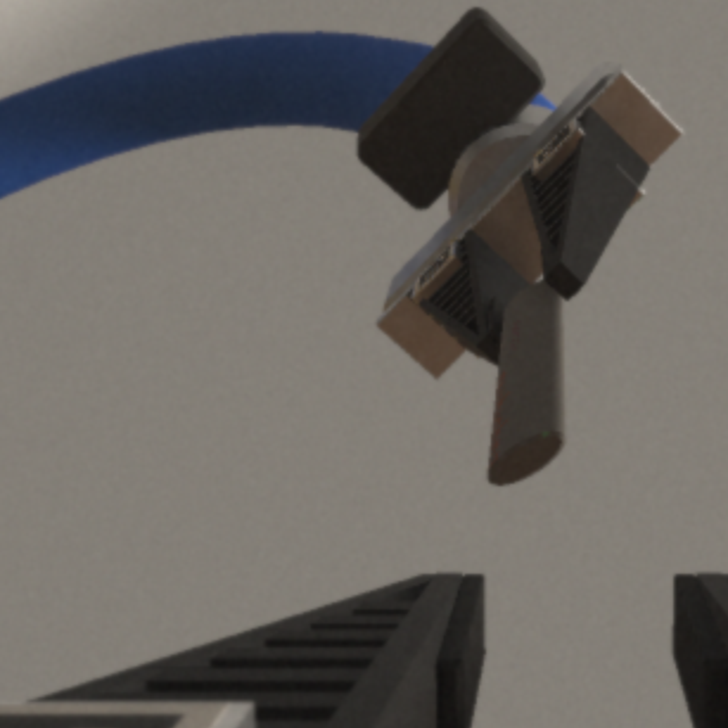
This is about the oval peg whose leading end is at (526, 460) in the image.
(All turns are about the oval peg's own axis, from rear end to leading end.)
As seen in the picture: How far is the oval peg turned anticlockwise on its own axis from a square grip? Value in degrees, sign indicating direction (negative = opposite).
-11
